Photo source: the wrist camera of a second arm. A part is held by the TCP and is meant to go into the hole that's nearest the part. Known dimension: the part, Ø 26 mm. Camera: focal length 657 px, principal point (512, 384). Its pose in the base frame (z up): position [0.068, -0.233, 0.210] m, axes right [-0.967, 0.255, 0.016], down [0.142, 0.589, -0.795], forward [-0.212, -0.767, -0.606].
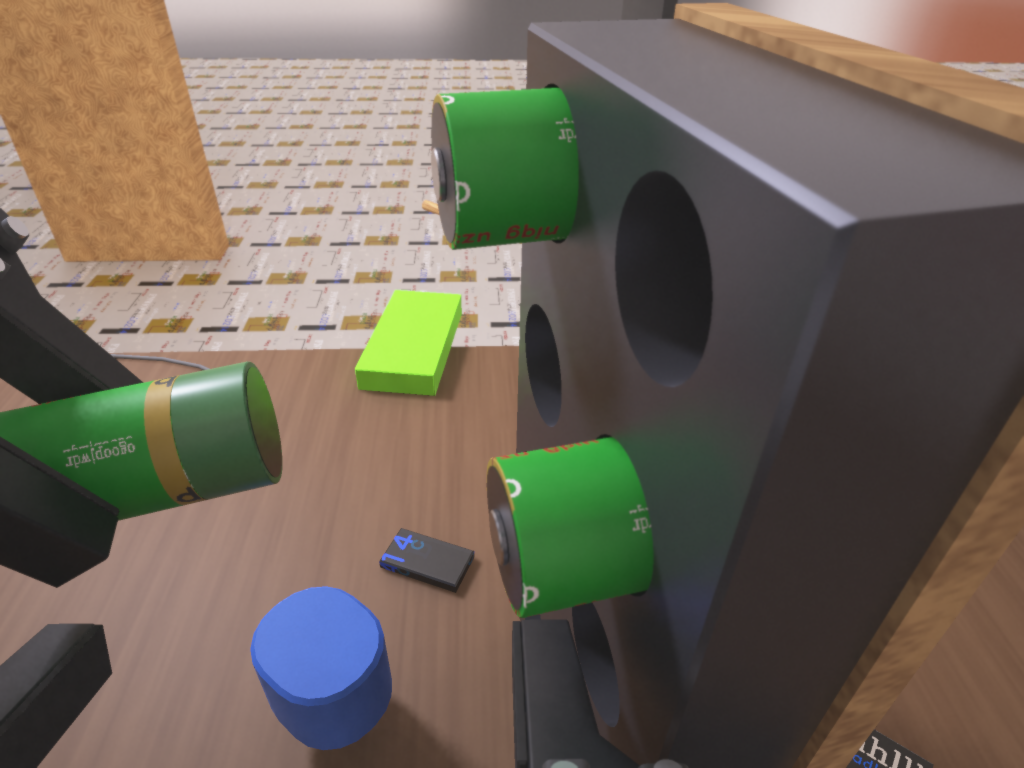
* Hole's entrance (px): (541, 365)
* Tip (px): (265, 422)
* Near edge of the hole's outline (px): (559, 362)
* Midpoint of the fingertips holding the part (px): (109, 475)
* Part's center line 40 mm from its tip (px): (59, 467)
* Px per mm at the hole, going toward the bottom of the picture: 4.5
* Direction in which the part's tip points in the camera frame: [0.96, -0.22, 0.15]
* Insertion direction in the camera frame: [0.97, -0.14, 0.21]
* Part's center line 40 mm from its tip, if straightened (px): (50, 453)
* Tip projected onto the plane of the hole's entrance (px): (540, 381)
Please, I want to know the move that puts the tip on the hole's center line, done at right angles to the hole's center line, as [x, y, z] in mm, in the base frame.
[0.0, 0.1, 4.4]
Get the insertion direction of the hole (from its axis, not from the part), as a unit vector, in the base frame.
[-1.00, 0.00, 0.00]
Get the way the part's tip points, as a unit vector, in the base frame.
[-1.00, 0.00, 0.09]
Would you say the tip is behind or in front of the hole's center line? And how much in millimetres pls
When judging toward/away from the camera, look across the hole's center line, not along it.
Behind, 2.8 mm
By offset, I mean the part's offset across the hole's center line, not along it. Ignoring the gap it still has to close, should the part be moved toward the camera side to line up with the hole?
Yes
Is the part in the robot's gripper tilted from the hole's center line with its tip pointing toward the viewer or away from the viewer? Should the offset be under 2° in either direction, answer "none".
Toward
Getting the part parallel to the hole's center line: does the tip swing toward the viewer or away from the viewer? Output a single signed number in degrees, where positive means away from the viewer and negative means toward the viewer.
3
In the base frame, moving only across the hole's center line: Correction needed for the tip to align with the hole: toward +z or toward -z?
+z
